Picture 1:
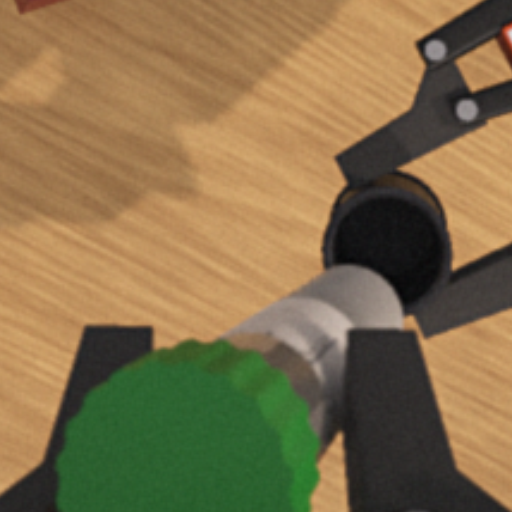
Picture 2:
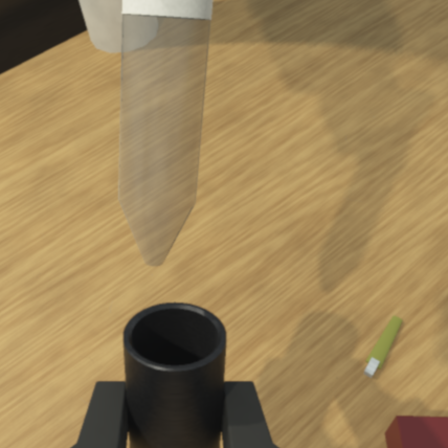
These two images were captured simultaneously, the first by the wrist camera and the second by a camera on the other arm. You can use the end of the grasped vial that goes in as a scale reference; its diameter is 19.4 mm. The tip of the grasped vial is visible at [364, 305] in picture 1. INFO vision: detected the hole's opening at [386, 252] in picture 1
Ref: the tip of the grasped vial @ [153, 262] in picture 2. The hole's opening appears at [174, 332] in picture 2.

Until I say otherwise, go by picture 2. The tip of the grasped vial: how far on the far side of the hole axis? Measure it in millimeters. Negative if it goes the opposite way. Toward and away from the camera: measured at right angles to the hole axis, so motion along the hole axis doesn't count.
7.7
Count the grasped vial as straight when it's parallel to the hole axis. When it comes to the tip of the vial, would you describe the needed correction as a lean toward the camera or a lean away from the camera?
Away
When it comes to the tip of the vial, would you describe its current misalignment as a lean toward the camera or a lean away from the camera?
Toward
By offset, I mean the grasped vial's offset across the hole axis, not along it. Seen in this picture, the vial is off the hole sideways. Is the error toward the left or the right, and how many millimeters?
Toward the left, 5.3 mm
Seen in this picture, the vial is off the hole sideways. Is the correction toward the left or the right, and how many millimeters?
Toward the right, 5.3 mm
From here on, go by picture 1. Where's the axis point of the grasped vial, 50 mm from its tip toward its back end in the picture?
[314, 353]
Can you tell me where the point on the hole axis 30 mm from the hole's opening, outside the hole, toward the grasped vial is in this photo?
[385, 271]
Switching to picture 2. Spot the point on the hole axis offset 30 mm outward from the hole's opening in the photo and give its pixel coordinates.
[174, 232]
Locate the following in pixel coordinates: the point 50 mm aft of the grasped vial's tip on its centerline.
[164, 61]
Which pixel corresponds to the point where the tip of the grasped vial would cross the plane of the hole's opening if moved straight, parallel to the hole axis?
[155, 314]
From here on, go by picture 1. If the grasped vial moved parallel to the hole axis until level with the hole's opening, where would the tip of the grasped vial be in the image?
[366, 292]
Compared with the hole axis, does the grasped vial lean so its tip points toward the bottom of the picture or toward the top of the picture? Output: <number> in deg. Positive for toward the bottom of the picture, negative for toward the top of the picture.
0.4
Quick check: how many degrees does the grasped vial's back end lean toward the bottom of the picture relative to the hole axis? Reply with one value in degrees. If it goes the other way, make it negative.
-0.4
